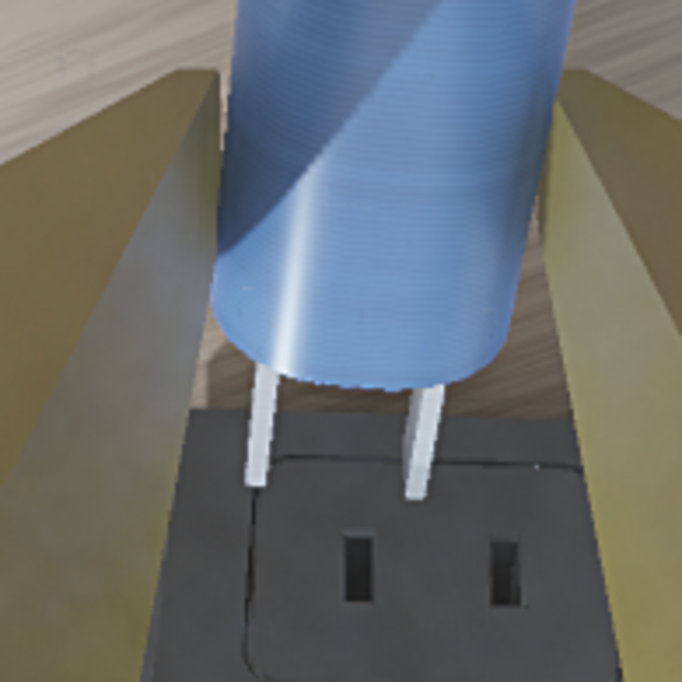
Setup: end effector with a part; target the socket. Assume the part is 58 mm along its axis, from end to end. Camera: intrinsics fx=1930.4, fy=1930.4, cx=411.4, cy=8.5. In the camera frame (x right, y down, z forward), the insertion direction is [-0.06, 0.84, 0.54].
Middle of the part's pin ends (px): [335, 465]
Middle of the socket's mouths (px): [432, 567]
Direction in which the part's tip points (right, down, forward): [-0.13, 0.84, 0.53]
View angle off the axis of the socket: 41 deg
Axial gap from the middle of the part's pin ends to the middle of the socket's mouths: 13.8 mm
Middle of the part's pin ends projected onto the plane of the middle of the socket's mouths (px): [328, 581]
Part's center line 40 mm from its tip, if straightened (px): [359, 57]
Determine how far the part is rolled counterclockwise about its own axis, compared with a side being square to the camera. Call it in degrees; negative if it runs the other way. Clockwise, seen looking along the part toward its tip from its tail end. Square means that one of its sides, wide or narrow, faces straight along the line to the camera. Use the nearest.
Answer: 5
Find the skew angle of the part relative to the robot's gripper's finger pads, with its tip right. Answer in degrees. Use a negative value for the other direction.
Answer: -7
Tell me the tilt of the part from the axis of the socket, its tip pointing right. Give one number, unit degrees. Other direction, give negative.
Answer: -4
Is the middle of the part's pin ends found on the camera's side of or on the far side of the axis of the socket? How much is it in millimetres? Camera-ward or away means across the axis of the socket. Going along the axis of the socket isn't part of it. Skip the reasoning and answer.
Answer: Camera's side, 2.5 mm
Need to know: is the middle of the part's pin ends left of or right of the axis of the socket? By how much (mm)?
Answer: Left, 8.7 mm
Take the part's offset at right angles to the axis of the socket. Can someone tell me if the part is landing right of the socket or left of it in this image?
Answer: It's landing left of it.
